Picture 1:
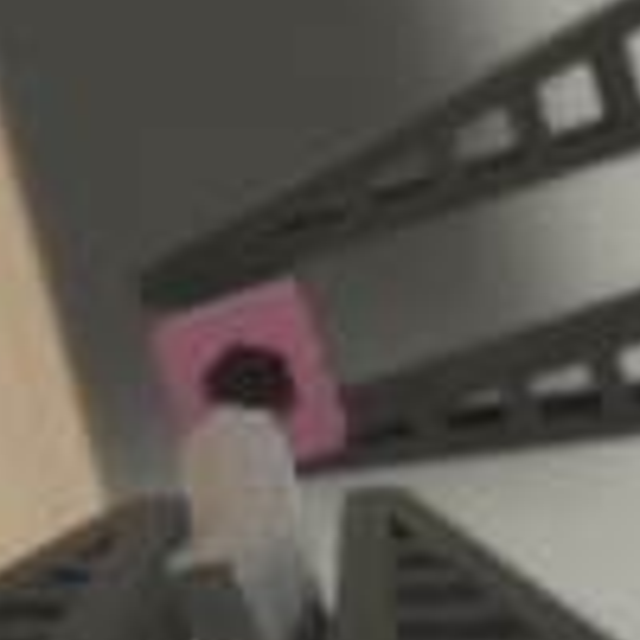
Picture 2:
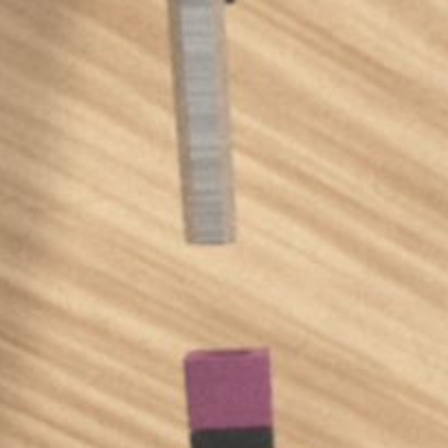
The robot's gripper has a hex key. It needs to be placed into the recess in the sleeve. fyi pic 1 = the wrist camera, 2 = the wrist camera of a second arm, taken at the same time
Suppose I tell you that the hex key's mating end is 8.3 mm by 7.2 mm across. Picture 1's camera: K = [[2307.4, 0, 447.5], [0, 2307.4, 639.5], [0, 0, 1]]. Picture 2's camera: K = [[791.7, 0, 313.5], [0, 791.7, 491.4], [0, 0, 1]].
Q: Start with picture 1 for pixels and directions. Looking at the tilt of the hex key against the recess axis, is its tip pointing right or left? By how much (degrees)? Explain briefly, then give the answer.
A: Tip at (236, 453)
50 mm back along its center line: (255, 606)
If it were straight, that would be at (213, 623)
The difference has a component of 42.3 px right
At about 17.89 px/mm, that's 42.3 / 17.89 = 2.4 mm
Its tail end leans asin(2.4 / 50) = 3° that way, so its tip points left
=> 3° left
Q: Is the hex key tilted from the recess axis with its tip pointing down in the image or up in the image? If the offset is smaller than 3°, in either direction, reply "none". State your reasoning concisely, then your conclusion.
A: Tip at (236, 453)
50 mm back along its center line: (255, 606)
If it were straight, that would be at (213, 623)
The difference has a component of 16.5 px up in the image
At about 17.23 px/mm, that's 16.5 / 17.23 = 1.0 mm
Its tail end leans asin(1.0 / 50) = 1° that way, so its tip points down in the image
=> none
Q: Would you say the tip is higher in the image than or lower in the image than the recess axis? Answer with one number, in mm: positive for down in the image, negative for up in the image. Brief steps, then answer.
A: Tip at (236, 453), recess at (249, 391)
Gap along the axis ≈ 17.1 mm
Pushed straight in, it lands at (242, 414)
Its miss has a component of 23.5 px down in the image
Scale that way ≈ 11.8 px/mm
Offset = 23.5 / 11.8 = 2.0 mm
=> 2.0
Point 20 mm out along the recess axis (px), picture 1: (243, 434)
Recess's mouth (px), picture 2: (228, 353)
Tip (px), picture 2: (211, 244)
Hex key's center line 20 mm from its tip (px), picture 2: (202, 104)
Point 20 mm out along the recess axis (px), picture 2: (220, 224)
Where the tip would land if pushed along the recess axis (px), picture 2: (218, 352)
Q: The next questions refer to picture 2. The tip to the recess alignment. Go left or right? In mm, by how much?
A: 1.6 mm right
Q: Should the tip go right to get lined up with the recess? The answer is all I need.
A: Yes
